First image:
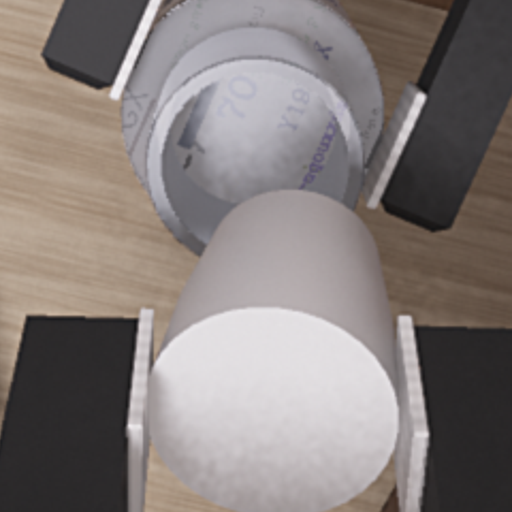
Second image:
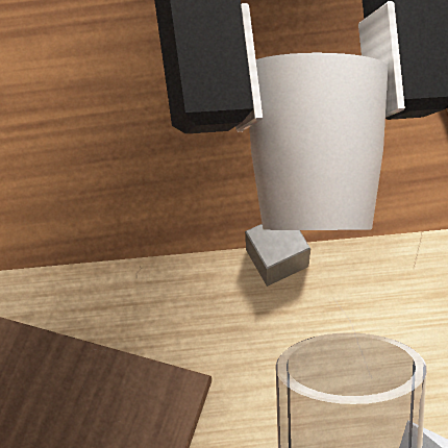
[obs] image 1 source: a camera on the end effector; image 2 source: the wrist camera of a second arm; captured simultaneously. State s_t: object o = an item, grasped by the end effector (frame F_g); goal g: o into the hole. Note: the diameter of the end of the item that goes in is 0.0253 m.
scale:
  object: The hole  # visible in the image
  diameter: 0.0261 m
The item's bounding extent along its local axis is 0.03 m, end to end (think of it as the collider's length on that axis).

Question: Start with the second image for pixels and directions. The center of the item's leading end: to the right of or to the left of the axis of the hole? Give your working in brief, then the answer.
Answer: Leading end at [317, 229], hole at [350, 363]
Gap along the axis ≈ 27.1 mm
Pushed straight in, it lands at [317, 354]
Its miss has a component of 33.1 px left
Scale that way ≈ 4.87 px/mm
Offset = 33.1 / 4.87 = 6.8 mm
Final answer: left

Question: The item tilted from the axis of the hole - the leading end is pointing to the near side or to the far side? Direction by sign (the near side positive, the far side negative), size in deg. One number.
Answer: 17

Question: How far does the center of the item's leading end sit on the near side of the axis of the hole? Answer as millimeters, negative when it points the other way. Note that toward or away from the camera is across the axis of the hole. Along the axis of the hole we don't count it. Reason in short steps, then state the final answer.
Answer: The second image: leading end at [317, 229], hole at [350, 363]
The first image: leading end at [294, 265], hole at [255, 165]
Let g be the gap along the axis, d the offset away from the second image's camera, and s the offset to the right in the second image
s ≈ -6.8 mm
In the second image it looks 25.8 mm out along the axis: 0.89 g + 0.46 d + 0.01 s = 25.8
In the first image it looks 12.4 mm out along the axis: 0.21 g + 0.87 d - 0.44 s = 12.4
Solving: g = 26.8 mm, d = 4.3 mm
Final answer: -4.3
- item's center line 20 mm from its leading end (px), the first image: [279, 360]
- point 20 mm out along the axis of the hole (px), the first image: [256, 199]
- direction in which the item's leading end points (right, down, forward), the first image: [0.09, -0.41, 0.91]
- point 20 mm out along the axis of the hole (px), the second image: [352, 271]
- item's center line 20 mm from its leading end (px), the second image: [317, 123]
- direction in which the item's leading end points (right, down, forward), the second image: [0.00, 0.99, 0.13]
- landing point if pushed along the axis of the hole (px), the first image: [287, 211]

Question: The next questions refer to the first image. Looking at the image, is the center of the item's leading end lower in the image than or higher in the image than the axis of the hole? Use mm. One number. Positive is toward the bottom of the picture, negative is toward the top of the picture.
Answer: 6.6

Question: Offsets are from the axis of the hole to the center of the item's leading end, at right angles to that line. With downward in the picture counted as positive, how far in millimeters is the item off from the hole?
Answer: +6.6 mm
